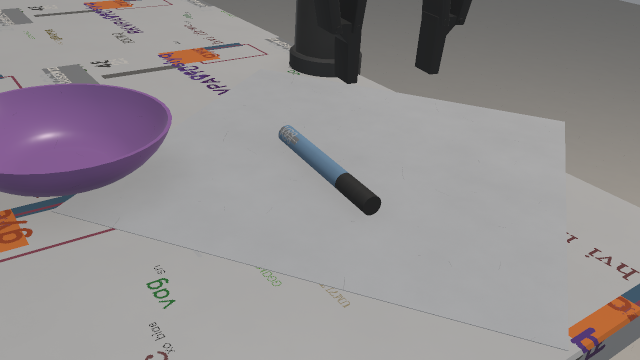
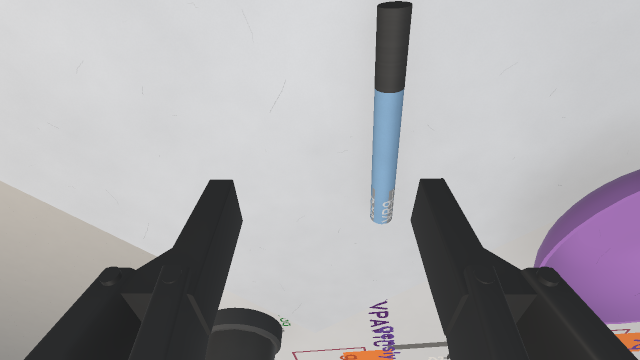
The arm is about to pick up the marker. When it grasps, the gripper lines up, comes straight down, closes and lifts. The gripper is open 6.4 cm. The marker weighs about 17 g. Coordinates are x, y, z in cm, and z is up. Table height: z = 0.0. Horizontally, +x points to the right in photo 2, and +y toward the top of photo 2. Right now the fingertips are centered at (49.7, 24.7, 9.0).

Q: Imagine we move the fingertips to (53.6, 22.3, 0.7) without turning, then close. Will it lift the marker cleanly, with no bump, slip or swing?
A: Yes.

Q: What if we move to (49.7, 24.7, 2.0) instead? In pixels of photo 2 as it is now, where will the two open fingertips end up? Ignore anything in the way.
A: (265, 112) and (385, 111)

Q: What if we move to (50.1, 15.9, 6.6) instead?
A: (277, 281) and (385, 281)

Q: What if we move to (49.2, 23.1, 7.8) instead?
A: (239, 208) and (390, 208)

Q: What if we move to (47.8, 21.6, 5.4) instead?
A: (227, 196) and (351, 196)

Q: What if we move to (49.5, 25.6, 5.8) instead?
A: (248, 133) and (398, 132)

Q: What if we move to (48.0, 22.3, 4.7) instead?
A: (231, 177) and (355, 176)

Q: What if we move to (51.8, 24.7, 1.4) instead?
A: (306, 107) and (423, 106)

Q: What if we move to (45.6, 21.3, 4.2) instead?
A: (192, 186) and (309, 185)
